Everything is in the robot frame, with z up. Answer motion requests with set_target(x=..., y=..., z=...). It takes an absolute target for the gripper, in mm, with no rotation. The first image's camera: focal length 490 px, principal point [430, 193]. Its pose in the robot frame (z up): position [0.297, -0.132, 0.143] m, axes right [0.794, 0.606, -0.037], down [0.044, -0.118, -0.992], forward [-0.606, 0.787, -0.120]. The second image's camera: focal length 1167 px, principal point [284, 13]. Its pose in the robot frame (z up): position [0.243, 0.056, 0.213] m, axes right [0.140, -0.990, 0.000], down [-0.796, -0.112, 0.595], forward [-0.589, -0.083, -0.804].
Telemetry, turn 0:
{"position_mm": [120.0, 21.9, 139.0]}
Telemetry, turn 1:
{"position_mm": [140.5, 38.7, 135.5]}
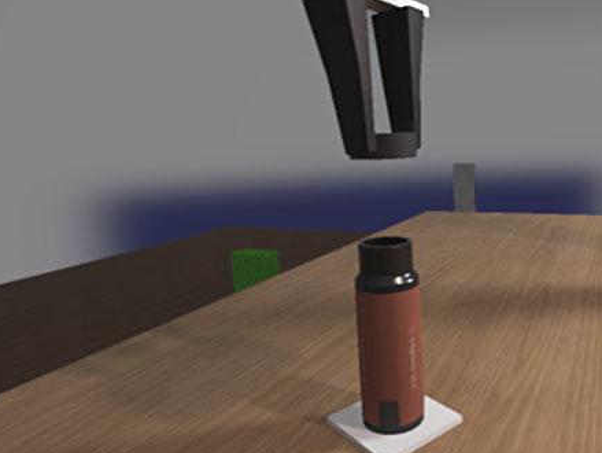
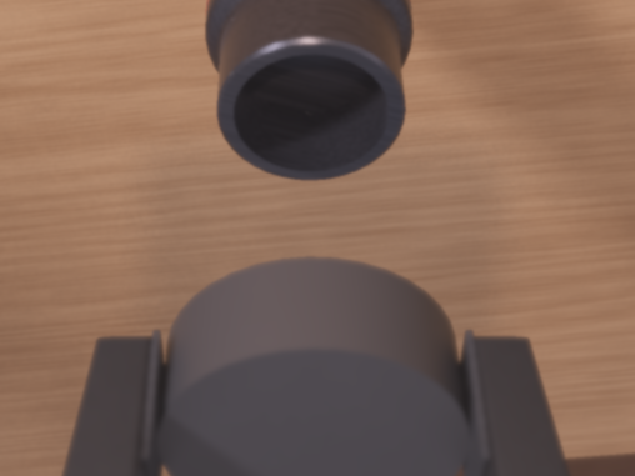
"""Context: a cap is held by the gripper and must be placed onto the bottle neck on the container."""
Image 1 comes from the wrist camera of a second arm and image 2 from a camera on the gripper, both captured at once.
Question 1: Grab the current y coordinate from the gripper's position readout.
38.7 mm
